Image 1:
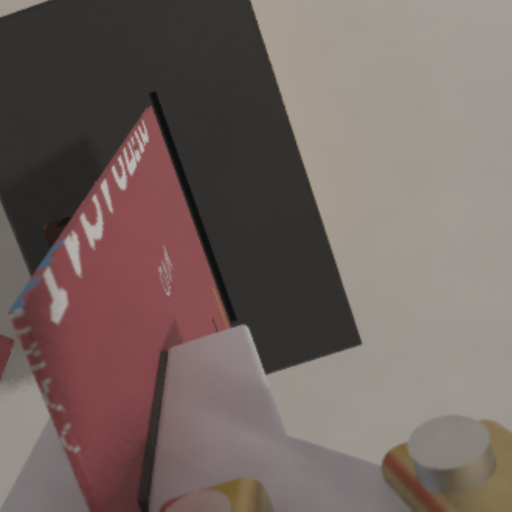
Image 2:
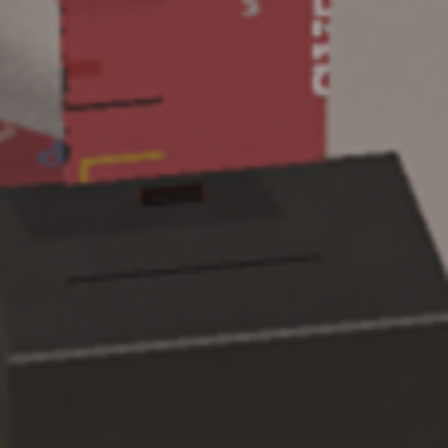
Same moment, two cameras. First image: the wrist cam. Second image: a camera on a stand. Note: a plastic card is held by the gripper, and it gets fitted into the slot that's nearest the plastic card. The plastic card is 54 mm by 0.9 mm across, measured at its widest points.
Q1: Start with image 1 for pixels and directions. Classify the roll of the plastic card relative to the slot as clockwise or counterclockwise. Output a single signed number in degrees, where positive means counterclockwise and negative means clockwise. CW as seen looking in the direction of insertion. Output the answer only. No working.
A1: 0
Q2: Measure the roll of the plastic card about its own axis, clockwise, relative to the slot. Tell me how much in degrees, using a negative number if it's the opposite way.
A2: 0
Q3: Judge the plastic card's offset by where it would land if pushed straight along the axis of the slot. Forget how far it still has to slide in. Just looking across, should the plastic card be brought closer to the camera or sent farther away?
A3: farther away
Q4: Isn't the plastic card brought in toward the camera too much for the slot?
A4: Yes
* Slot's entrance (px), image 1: (194, 209)
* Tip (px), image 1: (198, 245)
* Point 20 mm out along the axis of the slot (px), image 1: (191, 239)
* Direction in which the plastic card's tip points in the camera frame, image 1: [0.00, -0.16, 0.99]
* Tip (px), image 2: (195, 171)
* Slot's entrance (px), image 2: (194, 269)
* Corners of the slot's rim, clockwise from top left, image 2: (68, 278), (317, 255), (319, 259), (69, 283)
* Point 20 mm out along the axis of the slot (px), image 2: (193, 188)
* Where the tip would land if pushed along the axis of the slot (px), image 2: (195, 273)
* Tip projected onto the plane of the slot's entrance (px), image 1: (201, 207)
